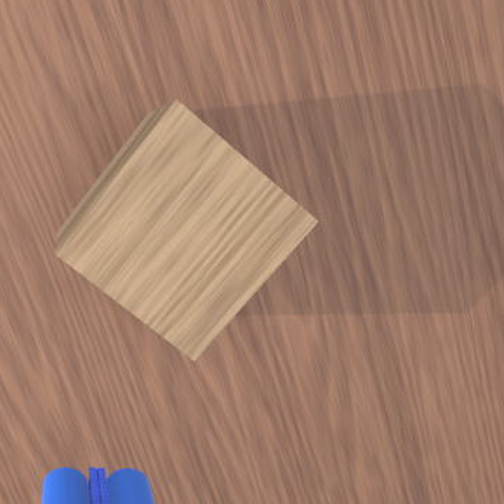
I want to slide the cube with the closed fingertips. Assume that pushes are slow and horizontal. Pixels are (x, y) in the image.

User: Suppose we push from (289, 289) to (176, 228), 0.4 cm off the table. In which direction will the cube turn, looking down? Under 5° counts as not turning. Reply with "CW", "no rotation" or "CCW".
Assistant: no rotation
